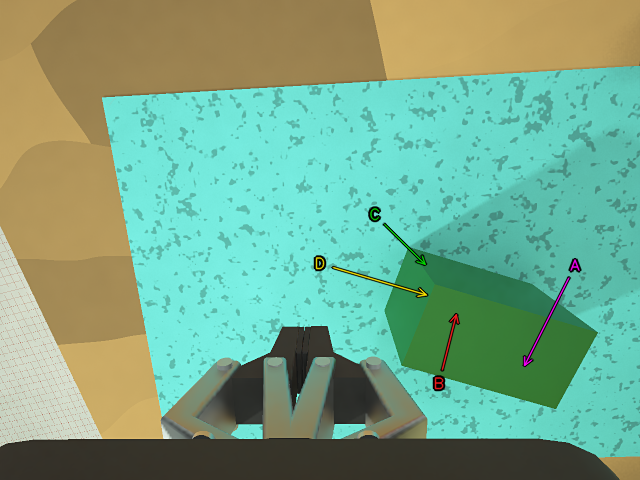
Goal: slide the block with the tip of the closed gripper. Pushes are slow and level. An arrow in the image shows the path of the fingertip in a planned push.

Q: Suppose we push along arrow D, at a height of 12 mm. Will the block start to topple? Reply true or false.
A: false
